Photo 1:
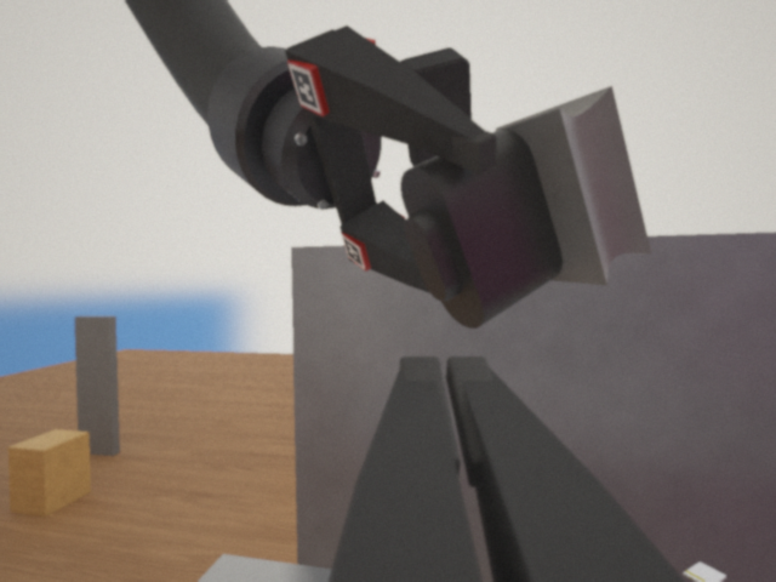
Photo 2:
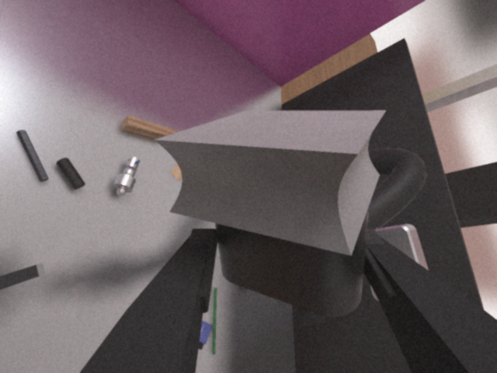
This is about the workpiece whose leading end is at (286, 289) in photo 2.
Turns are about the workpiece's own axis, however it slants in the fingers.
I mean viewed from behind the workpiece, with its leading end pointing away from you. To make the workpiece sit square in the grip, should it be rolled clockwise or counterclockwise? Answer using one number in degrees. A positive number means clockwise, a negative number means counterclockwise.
-30.6
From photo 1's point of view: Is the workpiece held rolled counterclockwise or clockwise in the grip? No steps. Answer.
counterclockwise
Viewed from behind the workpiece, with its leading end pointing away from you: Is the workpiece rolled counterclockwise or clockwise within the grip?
clockwise
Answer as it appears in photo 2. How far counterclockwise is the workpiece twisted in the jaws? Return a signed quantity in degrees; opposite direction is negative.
-30.6
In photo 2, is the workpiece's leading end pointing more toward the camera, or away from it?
away
